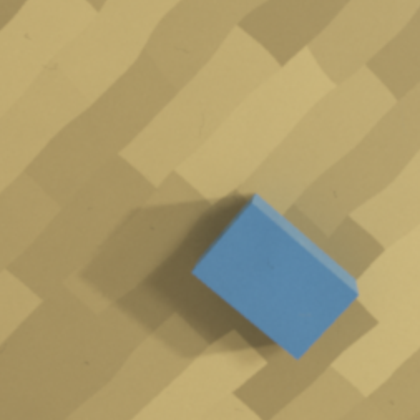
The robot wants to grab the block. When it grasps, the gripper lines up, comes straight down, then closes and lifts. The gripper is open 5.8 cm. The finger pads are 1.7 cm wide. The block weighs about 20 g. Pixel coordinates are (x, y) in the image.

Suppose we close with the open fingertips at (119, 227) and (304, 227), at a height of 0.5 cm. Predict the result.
A finger hits the block on the way in.
